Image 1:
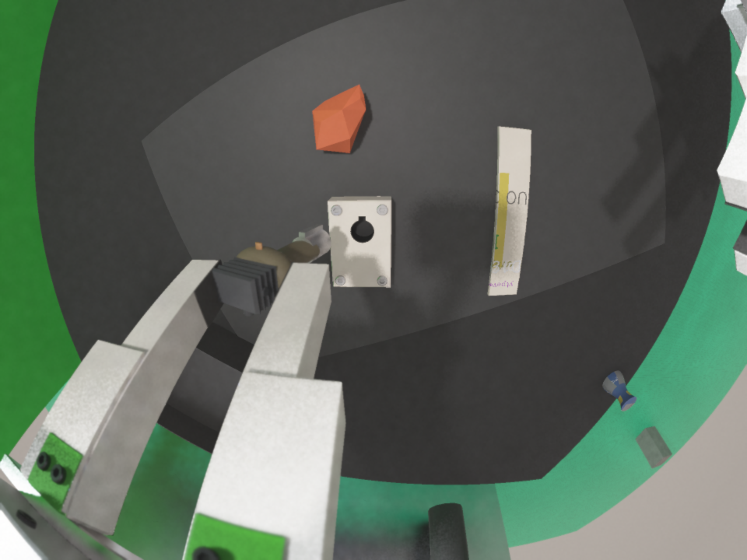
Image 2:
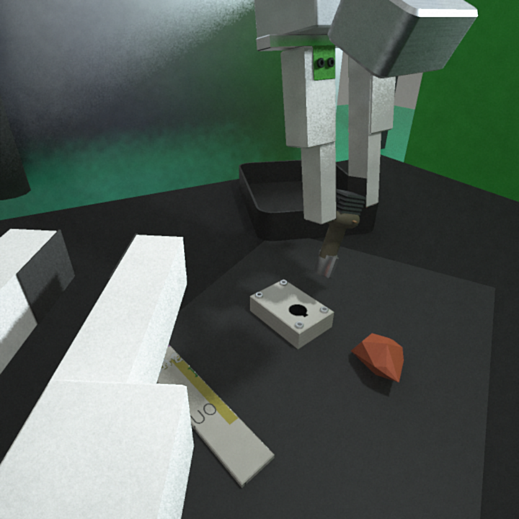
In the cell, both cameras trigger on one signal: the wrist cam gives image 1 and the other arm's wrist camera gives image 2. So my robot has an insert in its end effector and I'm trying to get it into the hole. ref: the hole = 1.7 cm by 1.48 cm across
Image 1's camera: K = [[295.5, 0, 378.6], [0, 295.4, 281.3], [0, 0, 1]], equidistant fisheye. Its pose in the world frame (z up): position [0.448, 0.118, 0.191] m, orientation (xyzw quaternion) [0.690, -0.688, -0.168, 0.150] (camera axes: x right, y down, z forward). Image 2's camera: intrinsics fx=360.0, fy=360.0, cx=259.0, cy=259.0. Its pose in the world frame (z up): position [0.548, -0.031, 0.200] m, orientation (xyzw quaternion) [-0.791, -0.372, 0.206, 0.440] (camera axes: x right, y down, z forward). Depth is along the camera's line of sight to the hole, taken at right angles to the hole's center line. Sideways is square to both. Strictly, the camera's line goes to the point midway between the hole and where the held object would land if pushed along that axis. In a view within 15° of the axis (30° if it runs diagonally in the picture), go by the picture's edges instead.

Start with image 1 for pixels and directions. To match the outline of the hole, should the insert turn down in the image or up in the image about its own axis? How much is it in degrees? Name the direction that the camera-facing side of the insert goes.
up, 3°
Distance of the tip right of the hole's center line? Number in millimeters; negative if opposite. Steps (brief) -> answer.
Tip at (320, 240), hole at (362, 231)
Gap along the axis ≈ 28.5 mm
Pushed straight in, it lands at (329, 226)
Its miss has a component of 31.3 px left
Scale that way ≈ 1.62 px/mm
Offset = 31.3 / 1.62 = 19.3 mm
Answer: -19.3
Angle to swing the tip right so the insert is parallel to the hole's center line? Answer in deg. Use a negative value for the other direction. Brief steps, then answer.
Tip at (320, 240)
50 mm back along its center line: (256, 277)
If it were straight, that would be at (293, 282)
The difference has a component of 37.7 px left
At about 2.52 px/mm, that's 37.7 / 2.52 = 15.0 mm
Its back end leans asin(15.0 / 50) = 17° that way, so its tip points right
Answer: -17
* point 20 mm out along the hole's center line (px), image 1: (359, 241)
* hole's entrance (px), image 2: (297, 310)
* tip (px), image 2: (321, 272)
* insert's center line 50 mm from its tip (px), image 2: (343, 211)
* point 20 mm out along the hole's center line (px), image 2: (299, 289)
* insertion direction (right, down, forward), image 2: [0.00, 0.85, 0.53]
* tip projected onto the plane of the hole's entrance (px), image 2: (318, 301)
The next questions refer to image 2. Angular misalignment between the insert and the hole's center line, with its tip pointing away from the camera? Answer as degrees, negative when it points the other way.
-14
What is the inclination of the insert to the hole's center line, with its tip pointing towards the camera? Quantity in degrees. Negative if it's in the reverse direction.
14
